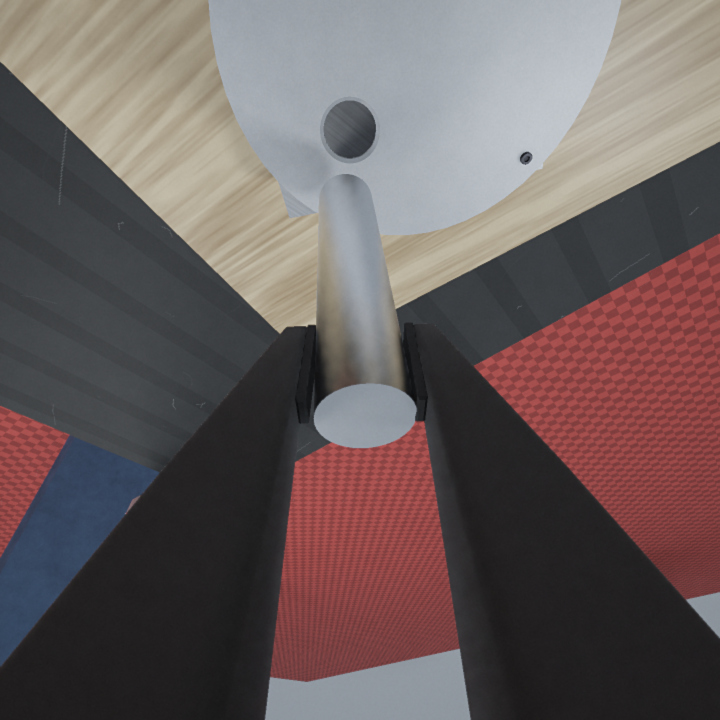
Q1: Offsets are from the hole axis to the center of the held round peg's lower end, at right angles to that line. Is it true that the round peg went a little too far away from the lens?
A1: Yes
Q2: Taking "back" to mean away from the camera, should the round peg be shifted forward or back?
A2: forward
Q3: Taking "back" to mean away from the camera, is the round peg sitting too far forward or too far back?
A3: too far back
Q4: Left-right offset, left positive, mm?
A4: 4 mm
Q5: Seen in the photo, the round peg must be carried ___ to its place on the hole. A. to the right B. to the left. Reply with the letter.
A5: A
